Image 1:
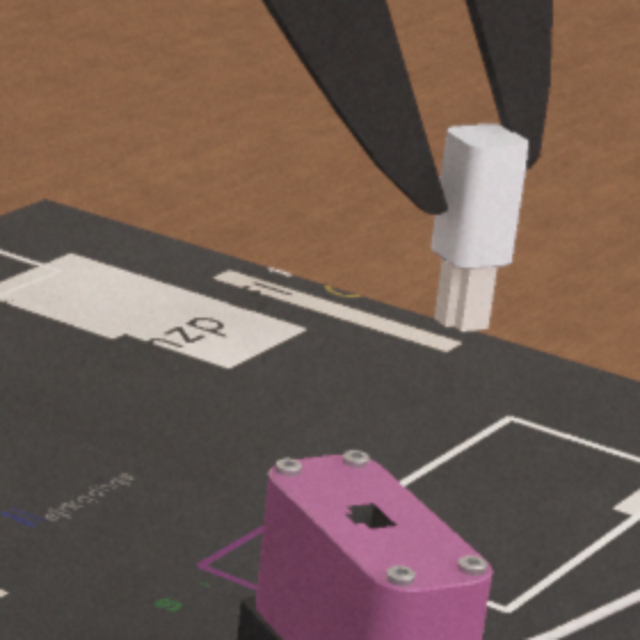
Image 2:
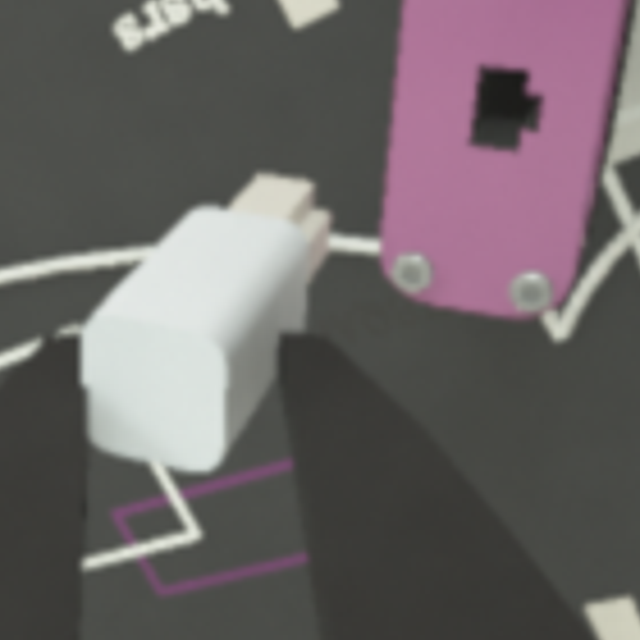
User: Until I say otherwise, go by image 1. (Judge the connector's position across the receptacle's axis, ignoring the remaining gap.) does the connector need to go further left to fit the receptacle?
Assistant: yes
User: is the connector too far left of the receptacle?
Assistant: no
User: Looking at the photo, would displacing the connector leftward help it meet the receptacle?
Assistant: Yes
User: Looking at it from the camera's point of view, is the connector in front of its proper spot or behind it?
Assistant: behind
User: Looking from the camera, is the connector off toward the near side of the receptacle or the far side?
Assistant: Far side
